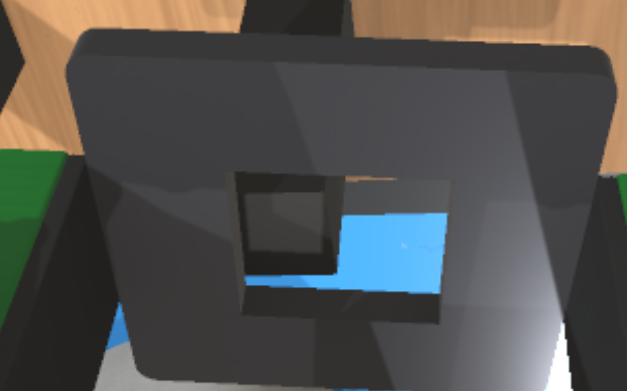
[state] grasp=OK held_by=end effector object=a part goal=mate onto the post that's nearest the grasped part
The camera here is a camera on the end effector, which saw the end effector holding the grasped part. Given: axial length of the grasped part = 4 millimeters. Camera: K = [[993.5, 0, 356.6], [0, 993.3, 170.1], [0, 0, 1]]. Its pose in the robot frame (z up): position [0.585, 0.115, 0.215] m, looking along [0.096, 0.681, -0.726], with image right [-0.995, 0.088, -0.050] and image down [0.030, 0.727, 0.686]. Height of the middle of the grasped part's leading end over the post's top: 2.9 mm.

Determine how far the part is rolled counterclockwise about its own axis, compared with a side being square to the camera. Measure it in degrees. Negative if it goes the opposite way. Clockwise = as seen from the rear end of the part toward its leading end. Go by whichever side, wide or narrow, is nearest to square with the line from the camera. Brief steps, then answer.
Across its leading end, its midline runs from (115, 212) to (572, 232)
Square to the camera, that would run from (113, 203) to (569, 241)
So it's rolled about 3° counterclockwise
=> +3
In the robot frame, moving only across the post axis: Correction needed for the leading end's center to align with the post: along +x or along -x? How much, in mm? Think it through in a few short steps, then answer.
Move right ≈ -7.3 mm, along [-0.98, 0.20, 0.00]
Move to the far side ≈ 6.5 mm, along [0.20, 0.98, 0.00]
x: -7.3 × -0.98 + 6.5 × 0.2 = 8.5 mm
=> 8.5 mm +x
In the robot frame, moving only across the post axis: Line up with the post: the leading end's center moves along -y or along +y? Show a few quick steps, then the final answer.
Move right ≈ -7.3 mm, along [-0.98, 0.20, 0.00]
Move to the far side ≈ 6.5 mm, along [0.20, 0.98, 0.00]
y: -7.3 × 0.2 + 6.5 × 0.98 = 4.9 mm
=> +y
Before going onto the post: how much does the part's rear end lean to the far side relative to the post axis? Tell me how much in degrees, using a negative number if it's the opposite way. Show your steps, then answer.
Leading end at (342, 222)
10 mm back along its center line: (336, 297)
If it were straight, that would be at (336, 297)
The difference has a component of 0.0 px to the near side
At about 6.62 px/mm, that's 0.0 / 6.62 = 0.0 mm
Its rear end leans asin(0.0 / 10) = 0° that way
=> 0
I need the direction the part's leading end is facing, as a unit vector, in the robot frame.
[0.00, 0.00, -1.00]
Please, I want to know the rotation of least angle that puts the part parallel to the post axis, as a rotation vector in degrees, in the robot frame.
[0, 0, 0]
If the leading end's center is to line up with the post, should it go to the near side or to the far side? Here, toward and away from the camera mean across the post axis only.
Far side
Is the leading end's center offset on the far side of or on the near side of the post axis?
Near side
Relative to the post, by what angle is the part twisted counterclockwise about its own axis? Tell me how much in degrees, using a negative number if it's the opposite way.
-6
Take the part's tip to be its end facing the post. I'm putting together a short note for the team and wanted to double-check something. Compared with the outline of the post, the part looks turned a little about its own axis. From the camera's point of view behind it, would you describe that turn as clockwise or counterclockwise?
Clockwise
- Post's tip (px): (271, 236)
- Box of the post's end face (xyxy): [200, 191, 337, 276]
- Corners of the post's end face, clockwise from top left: (200, 195), (324, 191), (337, 274), (223, 276)
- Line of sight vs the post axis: 48°
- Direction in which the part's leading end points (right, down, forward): [0.05, -0.69, 0.73]
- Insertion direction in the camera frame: [0.05, -0.69, 0.73]
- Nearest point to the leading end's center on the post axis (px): (268, 255)
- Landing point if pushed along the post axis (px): (343, 202)
